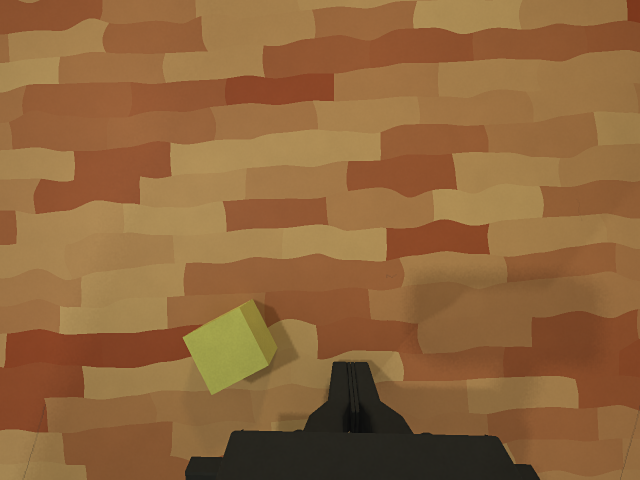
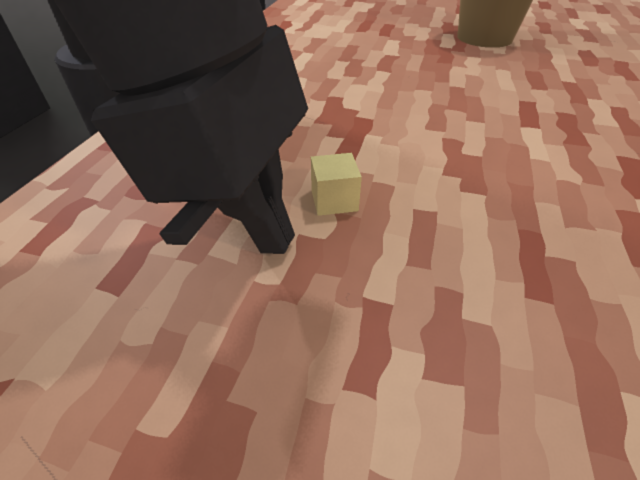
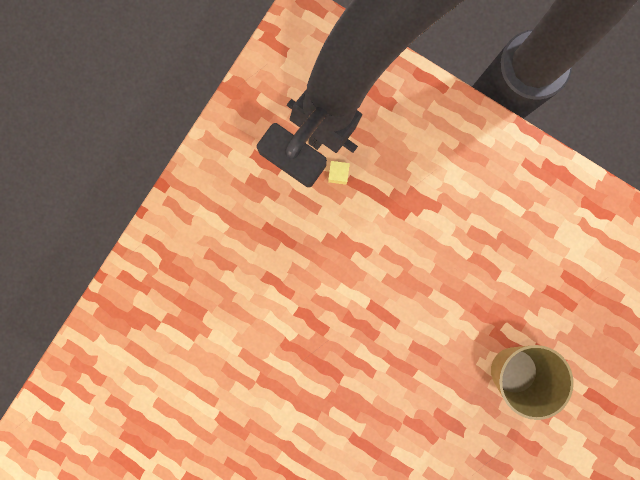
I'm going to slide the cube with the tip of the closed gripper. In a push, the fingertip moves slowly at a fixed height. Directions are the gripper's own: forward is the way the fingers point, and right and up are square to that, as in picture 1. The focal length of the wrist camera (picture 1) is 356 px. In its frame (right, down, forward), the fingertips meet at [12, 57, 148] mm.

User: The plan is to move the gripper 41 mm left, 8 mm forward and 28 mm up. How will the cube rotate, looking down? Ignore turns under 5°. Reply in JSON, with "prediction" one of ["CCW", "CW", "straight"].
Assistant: {"prediction": "CCW"}

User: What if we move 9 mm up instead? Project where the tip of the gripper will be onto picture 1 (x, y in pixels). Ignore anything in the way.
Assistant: [350, 357]
